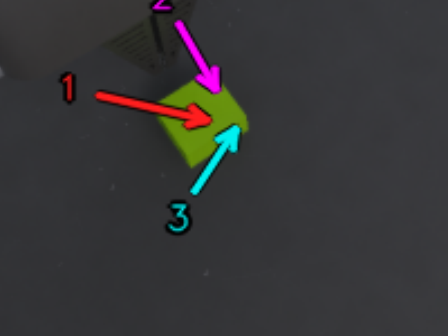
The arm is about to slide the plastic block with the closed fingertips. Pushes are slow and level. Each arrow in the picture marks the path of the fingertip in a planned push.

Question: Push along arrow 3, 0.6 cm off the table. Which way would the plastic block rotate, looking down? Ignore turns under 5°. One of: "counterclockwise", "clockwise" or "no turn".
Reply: counterclockwise
